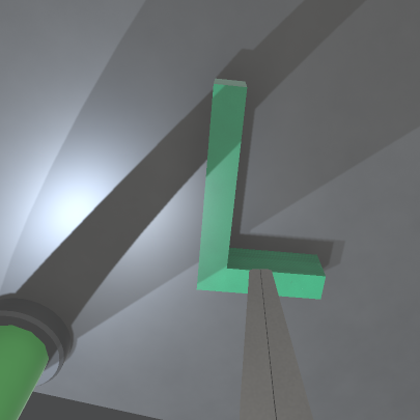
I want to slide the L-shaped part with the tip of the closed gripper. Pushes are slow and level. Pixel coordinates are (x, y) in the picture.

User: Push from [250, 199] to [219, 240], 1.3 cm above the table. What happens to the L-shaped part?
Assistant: It slides along with almost no turn.
